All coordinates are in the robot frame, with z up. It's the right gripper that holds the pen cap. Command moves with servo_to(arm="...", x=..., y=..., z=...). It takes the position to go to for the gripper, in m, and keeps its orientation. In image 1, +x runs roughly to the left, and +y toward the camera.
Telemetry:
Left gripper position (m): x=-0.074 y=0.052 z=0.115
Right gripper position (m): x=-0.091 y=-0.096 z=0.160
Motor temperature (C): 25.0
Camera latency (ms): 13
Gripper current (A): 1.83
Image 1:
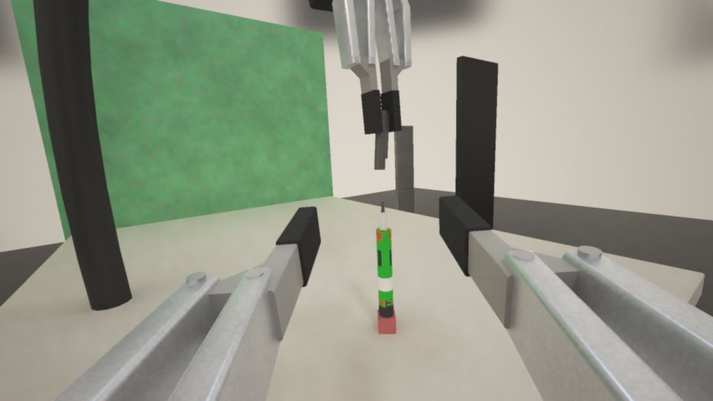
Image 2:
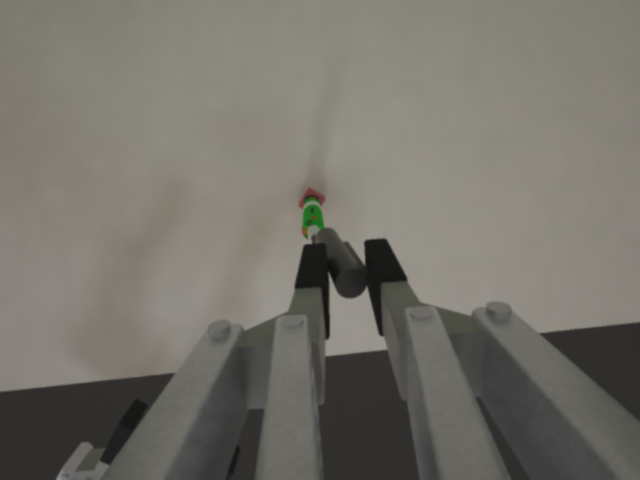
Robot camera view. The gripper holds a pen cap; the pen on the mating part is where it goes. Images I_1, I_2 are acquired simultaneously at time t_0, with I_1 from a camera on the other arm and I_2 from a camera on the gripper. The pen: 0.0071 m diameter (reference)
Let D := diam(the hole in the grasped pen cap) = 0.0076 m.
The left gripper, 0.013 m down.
servo_to(arm="left", x=-0.074, y=0.052, z=0.102)
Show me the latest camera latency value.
13 ms
